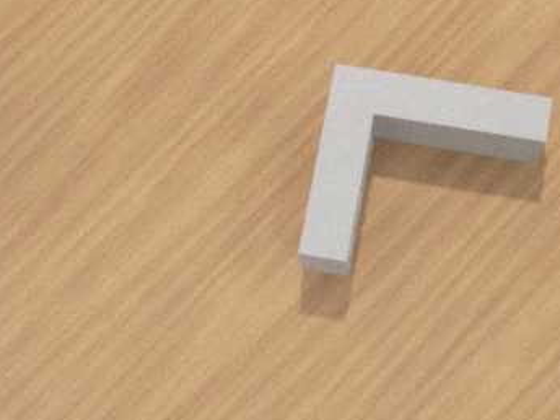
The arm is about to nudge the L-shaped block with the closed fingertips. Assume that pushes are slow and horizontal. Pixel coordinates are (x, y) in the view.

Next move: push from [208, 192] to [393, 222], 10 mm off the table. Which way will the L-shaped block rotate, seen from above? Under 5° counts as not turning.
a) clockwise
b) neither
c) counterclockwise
c

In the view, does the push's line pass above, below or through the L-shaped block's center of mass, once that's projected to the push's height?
Below it

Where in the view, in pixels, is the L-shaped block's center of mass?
[396, 146]

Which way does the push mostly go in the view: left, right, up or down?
right
